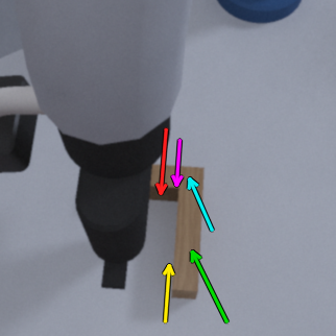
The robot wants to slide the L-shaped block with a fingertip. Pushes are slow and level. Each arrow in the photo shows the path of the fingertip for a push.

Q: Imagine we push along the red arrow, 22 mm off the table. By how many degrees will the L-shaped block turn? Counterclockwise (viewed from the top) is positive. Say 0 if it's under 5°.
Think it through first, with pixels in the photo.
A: The push goes from [166, 129] to [160, 193].
In the photo, it goes mostly down.
The center of mass is at [173, 214].
The push's line passes left of the center of mass.
Pushing down, left of the center of mass, turns it counterclockwise.
Answer: 7
